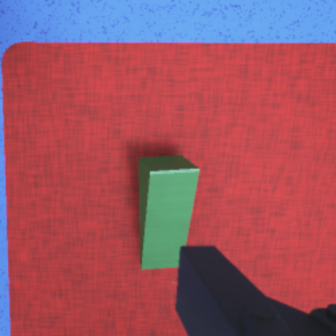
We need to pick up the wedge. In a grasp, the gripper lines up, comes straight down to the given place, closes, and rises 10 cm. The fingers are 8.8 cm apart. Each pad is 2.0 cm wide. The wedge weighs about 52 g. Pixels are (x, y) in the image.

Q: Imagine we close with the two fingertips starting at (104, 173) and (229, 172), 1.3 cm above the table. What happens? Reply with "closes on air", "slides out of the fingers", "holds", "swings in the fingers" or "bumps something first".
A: holds
